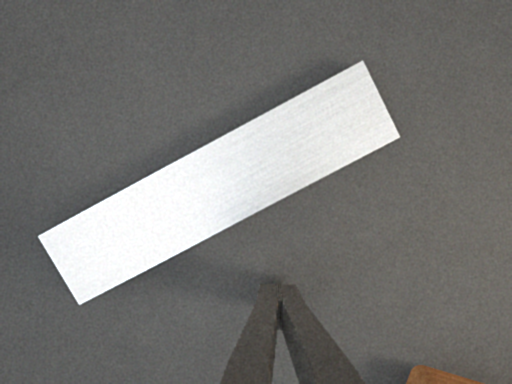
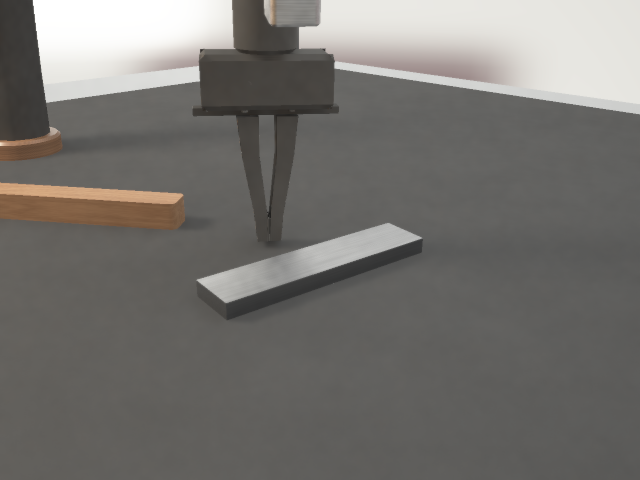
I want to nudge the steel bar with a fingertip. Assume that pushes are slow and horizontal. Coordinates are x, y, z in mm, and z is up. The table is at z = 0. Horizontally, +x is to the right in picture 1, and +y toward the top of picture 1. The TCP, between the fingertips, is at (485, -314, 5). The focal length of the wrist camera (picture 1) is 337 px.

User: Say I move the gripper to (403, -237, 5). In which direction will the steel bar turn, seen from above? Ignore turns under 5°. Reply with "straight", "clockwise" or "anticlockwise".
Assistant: clockwise
